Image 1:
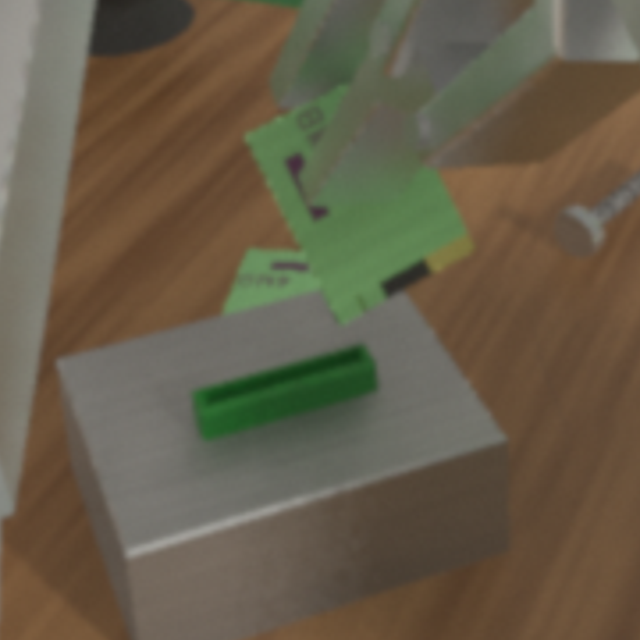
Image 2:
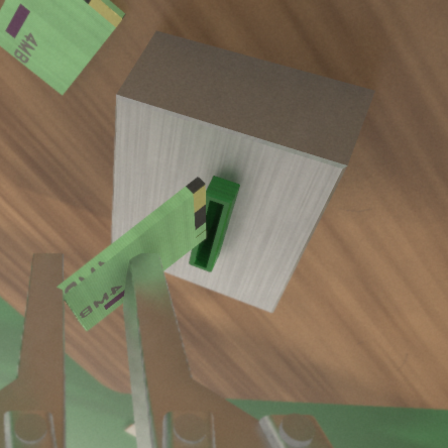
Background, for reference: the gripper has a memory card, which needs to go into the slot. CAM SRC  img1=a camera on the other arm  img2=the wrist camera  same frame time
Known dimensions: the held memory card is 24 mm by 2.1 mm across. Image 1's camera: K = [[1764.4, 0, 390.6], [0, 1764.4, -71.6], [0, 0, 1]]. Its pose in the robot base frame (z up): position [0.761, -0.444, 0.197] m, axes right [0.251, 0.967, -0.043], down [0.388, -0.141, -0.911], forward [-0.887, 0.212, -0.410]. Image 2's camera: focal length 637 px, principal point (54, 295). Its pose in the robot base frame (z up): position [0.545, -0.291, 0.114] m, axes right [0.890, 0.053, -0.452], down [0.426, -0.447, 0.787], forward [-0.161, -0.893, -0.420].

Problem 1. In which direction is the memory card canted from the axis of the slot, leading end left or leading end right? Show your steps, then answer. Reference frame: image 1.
Leading end at (407, 286)
30 mm back along its center line: (320, 111)
If it were straight, that would be at (399, 116)
The difference has a component of 76.8 px left
At about 6.7 px/mm, that's 76.8 / 6.7 = 11.5 mm
Its tail end leans asin(11.5 / 30) = 23° that way, so its leading end points right
Final answer: right

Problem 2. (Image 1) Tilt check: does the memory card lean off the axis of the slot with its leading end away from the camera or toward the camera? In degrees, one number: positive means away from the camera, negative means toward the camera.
-24

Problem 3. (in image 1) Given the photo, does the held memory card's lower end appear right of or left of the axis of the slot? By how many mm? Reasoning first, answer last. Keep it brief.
Leading end at (407, 286), slot at (284, 375)
Gap along the axis ≈ 9.4 mm
Pushed straight in, it lands at (409, 336)
Its miss has a component of 127.6 px right
Scale that way ≈ 6.54 px/mm
Offset = 127.6 / 6.54 = 19.5 mm
Final answer: right, 19.5 mm

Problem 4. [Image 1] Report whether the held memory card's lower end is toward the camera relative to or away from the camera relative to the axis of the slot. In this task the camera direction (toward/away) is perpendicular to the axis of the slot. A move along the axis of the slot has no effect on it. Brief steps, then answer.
Image 1: leading end at (407, 286), slot at (284, 375)
Image 2: leading end at (202, 209), slot at (207, 236)
Let g be the gap along the axis, d the offset away from image 1's camera, and s the offset to the right in image 1
s ≈ 19.5 mm
In image 1 it looks 11.3 mm out along the axis: 0.79 g + 0.62 d - 0.03 s = 11.3
In image 2 it looks -3.0 mm across the axis (right is positive): -0.98 d + 0.21 s = -3.0
Solving: g = 9.4 mm, d = 7.2 mm
Final answer: away
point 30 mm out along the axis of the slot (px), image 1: (270, 207)
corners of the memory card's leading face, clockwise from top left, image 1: (337, 324), (472, 248), (476, 249), (340, 326)
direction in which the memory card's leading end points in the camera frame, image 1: [0.44, 0.90, 0.02]
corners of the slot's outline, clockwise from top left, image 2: (209, 199), (224, 204), (206, 268), (194, 263)
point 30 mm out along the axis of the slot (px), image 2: (157, 344)
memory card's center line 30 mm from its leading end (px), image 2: (80, 305)
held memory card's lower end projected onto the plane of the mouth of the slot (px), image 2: (219, 175)
